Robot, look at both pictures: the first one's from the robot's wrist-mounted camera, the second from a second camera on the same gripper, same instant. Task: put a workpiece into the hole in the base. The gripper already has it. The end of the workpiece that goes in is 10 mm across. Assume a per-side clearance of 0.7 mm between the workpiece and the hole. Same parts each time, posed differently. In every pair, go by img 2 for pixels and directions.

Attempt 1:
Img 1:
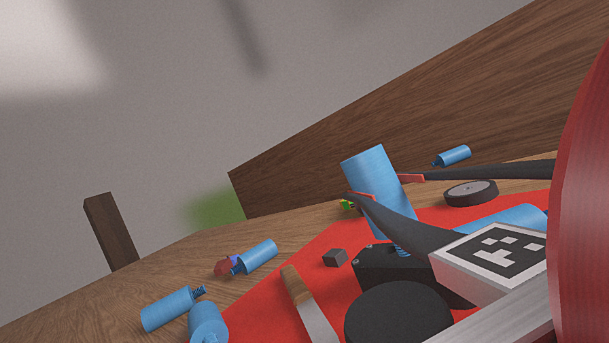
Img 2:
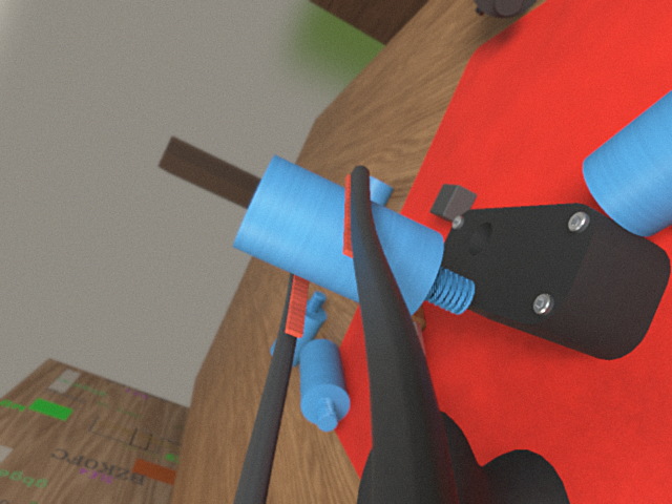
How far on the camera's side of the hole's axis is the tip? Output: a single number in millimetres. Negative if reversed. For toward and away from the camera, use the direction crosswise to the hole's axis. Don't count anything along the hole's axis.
+25.2
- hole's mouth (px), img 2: (480, 238)
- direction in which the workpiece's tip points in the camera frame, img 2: [0.90, 0.41, 0.16]

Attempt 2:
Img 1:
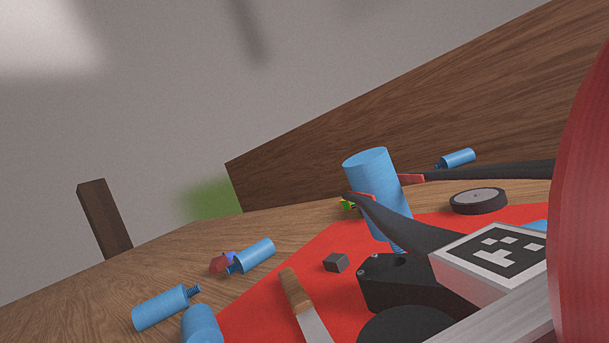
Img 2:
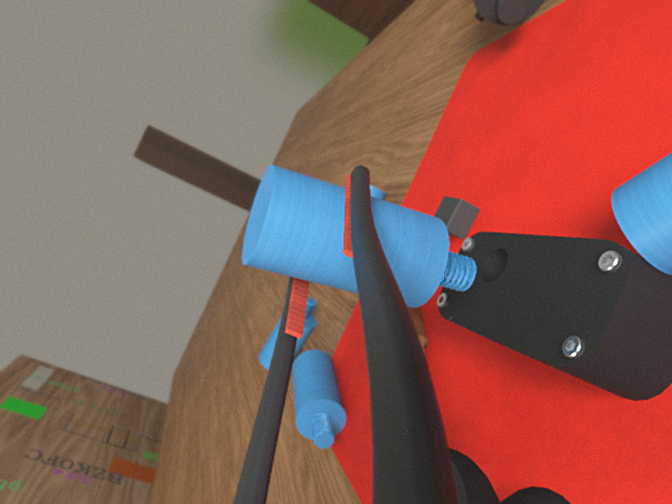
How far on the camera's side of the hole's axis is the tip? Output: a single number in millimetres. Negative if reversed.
+10.6
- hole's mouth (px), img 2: (494, 265)
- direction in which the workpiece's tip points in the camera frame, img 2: [0.91, 0.25, 0.32]

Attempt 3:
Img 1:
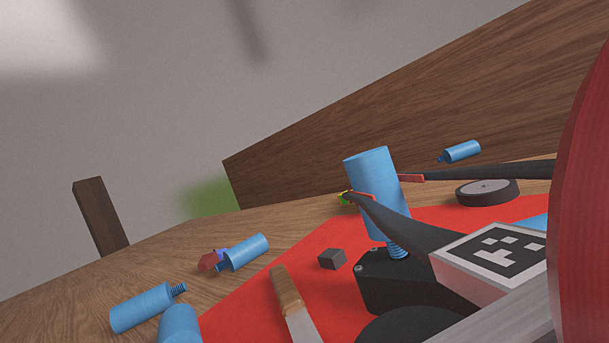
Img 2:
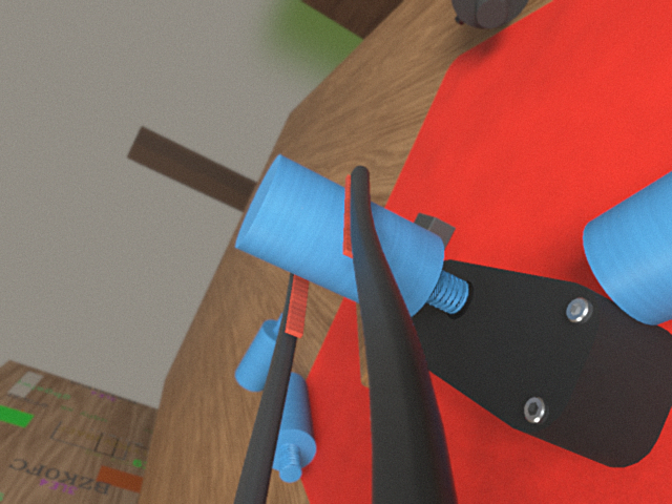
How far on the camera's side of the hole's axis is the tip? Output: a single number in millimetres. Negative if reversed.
-0.2
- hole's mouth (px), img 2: (459, 299)
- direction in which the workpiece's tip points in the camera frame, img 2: [0.87, 0.41, 0.28]
